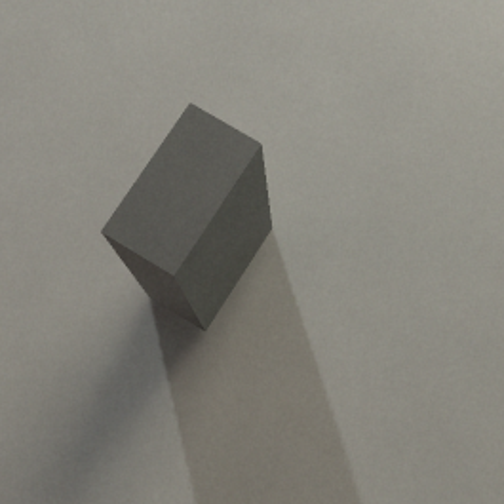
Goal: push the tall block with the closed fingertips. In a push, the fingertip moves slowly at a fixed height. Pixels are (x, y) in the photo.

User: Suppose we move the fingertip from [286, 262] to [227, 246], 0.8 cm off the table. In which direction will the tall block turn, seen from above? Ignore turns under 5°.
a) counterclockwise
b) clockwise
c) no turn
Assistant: a
